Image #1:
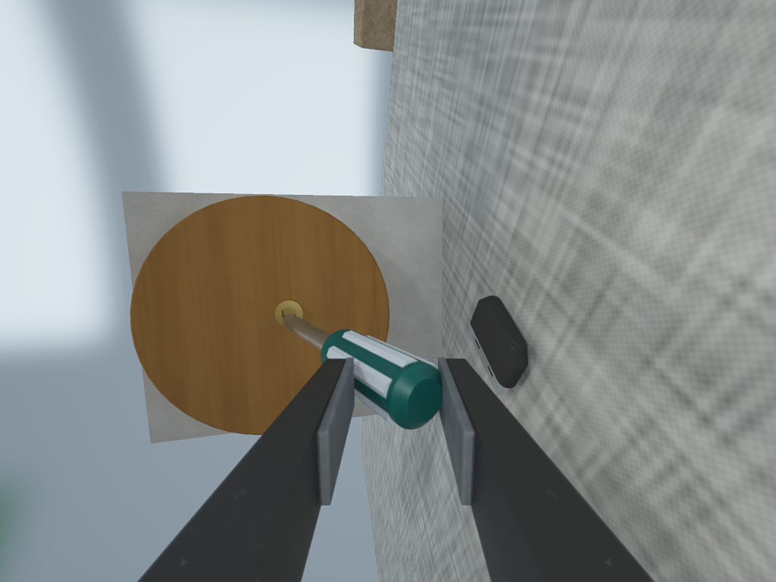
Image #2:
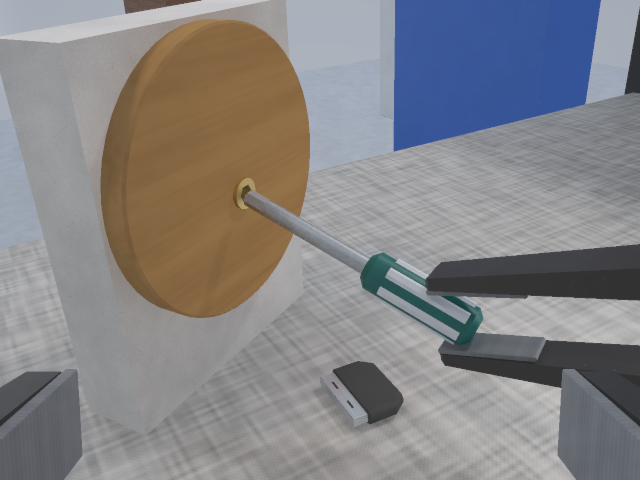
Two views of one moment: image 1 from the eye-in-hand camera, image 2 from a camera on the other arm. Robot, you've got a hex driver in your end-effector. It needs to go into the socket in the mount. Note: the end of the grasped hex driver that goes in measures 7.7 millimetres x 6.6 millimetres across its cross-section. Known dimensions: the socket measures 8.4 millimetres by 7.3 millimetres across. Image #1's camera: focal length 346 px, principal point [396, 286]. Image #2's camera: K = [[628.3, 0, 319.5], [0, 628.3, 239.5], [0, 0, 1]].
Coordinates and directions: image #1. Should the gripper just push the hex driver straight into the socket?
No. Tilt the hex driver's rear end 20° left, pivoting on its tip. Move the hex driver 0.0030 m toward the top of the picture. Then guide it straight in.
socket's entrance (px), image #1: [289, 313]
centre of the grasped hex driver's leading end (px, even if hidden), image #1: [288, 320]
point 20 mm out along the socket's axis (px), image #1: [286, 322]
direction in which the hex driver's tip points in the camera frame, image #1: [-0.56, -0.10, 0.82]
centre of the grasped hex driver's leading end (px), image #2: [247, 196]
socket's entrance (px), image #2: [246, 193]
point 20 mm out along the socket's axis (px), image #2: [283, 200]
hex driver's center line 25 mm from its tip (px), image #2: [293, 223]
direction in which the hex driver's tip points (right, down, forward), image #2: [-0.83, -0.49, 0.27]
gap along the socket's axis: 0.0029 m
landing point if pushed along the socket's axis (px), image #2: [242, 195]
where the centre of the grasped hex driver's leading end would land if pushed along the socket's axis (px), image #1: [289, 319]
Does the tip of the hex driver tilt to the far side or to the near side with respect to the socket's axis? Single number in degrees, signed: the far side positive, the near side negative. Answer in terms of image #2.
-10
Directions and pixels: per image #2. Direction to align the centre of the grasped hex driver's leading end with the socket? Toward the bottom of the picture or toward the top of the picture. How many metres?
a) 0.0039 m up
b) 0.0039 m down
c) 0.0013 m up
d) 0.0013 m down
c
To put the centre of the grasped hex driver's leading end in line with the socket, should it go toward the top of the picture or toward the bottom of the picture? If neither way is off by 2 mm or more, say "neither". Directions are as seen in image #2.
neither
